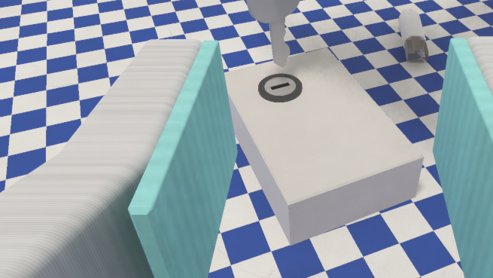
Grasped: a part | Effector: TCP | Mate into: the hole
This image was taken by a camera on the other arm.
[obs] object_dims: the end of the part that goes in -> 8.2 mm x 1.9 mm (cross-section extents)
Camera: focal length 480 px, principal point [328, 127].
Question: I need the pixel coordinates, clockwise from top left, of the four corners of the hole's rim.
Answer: [270, 87], [288, 82], [290, 85], [272, 90]
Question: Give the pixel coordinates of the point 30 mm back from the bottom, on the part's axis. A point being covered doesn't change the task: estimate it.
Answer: [275, 2]
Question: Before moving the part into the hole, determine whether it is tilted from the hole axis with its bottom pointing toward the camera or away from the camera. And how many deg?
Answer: toward, 4°
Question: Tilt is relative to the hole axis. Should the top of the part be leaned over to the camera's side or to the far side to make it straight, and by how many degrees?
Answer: To the camera's side, 4 degrees.
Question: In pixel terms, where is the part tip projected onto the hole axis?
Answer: [279, 70]
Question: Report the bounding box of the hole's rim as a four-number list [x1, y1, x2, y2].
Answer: [270, 82, 290, 90]
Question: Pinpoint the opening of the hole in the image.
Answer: [280, 86]
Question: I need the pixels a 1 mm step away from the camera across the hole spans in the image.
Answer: 1.3
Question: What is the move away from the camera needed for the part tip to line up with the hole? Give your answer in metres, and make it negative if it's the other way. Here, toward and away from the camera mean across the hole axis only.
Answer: -0.0032
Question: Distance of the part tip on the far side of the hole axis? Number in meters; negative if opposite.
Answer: 0.0032
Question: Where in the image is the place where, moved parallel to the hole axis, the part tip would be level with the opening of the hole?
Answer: [283, 82]
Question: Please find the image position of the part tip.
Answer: [282, 65]
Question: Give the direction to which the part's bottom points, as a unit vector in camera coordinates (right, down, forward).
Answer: [0.04, 0.79, 0.61]
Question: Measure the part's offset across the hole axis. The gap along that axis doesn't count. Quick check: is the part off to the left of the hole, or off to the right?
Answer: It's off to the right.
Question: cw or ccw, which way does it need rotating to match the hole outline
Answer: cw
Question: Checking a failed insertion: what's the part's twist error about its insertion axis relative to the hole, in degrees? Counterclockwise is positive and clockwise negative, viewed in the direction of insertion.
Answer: 17°
